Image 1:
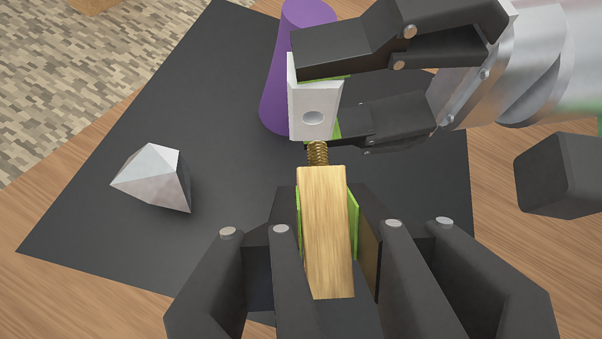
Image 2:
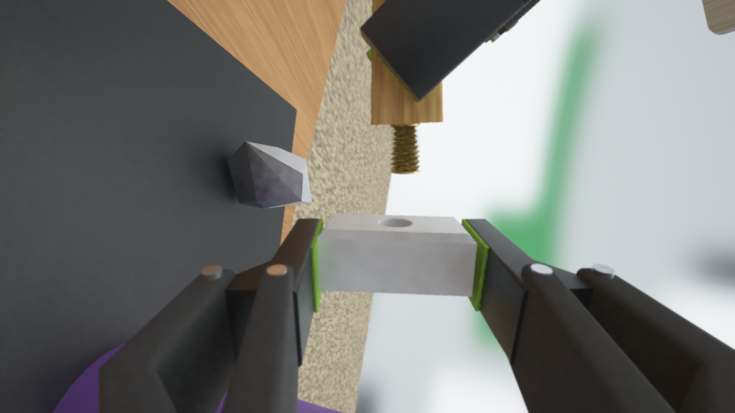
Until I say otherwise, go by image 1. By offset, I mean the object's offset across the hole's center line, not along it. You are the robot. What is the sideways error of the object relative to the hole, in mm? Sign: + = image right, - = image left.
+1 mm
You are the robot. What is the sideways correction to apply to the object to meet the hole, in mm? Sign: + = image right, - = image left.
-1 mm
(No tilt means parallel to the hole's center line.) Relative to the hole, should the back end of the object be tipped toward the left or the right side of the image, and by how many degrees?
Toward the left side, 2 degrees
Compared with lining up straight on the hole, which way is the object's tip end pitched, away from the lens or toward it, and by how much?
Toward the lens, 3°
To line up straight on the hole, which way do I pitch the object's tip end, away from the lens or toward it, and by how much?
Away from the lens, 3°
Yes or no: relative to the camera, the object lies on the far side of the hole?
No
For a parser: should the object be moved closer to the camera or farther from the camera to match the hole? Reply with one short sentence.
It should be moved farther from the camera.
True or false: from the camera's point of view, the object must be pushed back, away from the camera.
True
